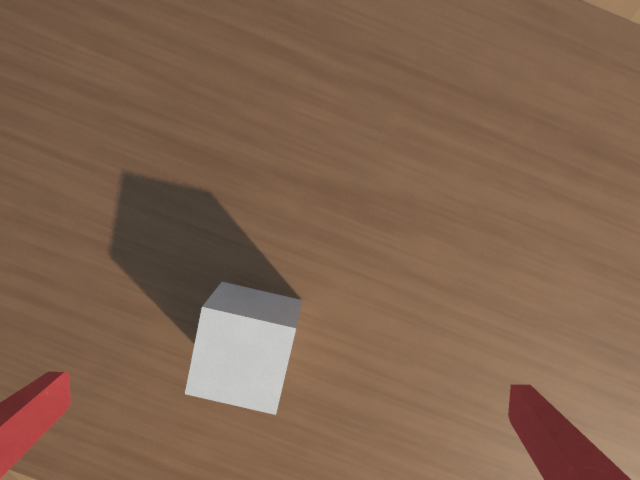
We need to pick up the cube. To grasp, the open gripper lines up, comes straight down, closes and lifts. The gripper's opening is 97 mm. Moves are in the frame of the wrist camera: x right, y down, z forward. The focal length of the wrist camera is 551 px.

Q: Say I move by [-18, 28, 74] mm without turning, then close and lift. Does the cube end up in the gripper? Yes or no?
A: No
